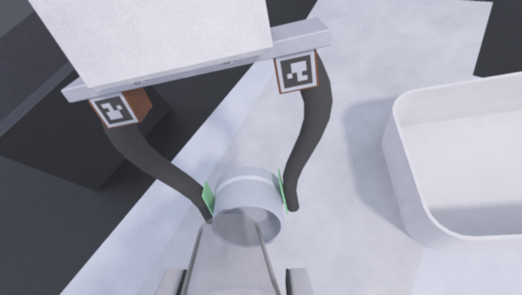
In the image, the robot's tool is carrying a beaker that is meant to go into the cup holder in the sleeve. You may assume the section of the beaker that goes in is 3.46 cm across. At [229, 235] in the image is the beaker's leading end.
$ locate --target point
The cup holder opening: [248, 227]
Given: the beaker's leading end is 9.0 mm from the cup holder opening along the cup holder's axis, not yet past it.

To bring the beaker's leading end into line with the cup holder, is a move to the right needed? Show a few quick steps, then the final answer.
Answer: Leading end at [229, 235], cup holder at [248, 227]
Gap along the axis ≈ 9.0 mm
Pushed straight in, it lands at [230, 221]
Its miss has a component of 17.9 px to the left
Scale that way ≈ 1.71 px/mm
Offset = 17.9 / 1.71 = 10.5 mm
=> Yes
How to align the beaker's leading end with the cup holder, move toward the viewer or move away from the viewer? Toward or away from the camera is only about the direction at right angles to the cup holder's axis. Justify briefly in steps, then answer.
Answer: Leading end at [229, 235], cup holder at [248, 227]
Gap along the axis ≈ 9.0 mm
Pushed straight in, it lands at [230, 221]
Its miss has a component of 5.3 px toward the viewer
Scale that way ≈ 1.03 px/mm
Offset = 5.3 / 1.03 = 5.1 mm
=> Away
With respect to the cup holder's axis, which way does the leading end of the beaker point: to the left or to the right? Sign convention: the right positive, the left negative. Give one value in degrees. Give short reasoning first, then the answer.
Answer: Leading end at [229, 235]
30 mm back along its center line: [230, 290]
If it were straight, that would be at [224, 294]
The difference has a component of 6.2 px to the right
At about 2.22 px/mm, that's 6.2 / 2.22 = 2.8 mm
Its rear end leans asin(2.8 / 30) = 5° that way, so its leading end points to the left
=> -5
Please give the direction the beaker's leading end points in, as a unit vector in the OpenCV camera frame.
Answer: [-0.12, -0.53, 0.84]
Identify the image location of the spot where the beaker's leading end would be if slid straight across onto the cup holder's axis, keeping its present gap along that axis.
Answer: [248, 241]
